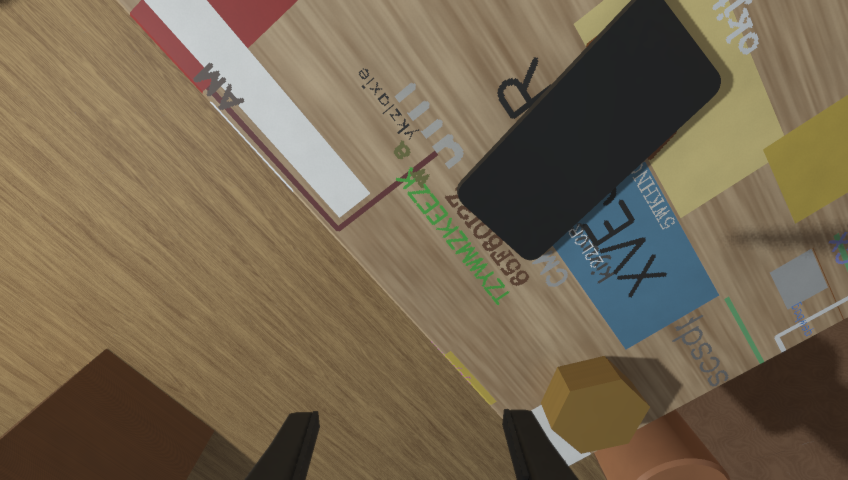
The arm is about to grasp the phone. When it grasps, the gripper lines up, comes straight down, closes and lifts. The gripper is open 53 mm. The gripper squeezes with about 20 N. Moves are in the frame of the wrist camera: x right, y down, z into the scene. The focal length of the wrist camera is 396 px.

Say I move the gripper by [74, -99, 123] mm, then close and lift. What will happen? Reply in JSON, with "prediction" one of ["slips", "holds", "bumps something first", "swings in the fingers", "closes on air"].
{"prediction": "bumps something first"}

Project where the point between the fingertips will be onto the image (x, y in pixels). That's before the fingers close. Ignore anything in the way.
[541, 161]

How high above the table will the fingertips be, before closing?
5 mm
